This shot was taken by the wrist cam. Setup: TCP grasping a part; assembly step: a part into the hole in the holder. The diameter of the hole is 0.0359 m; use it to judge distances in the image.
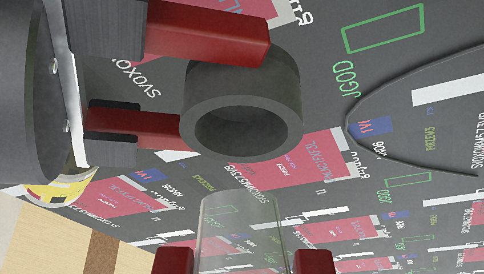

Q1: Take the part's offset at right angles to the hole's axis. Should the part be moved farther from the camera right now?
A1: No
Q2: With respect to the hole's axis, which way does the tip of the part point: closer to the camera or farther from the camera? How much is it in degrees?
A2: Closer, 3°
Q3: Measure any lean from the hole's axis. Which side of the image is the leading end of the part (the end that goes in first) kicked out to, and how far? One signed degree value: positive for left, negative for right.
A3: 4°
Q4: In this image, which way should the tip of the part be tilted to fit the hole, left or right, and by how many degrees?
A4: Right, 4 degrees
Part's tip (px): (238, 202)
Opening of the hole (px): (241, 133)
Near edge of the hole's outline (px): (242, 105)
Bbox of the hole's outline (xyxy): [194, 105, 288, 156]
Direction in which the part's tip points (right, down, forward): [-0.04, -0.87, 0.49]
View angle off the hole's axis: 57°
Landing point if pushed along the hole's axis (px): (240, 153)
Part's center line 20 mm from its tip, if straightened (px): (237, 255)
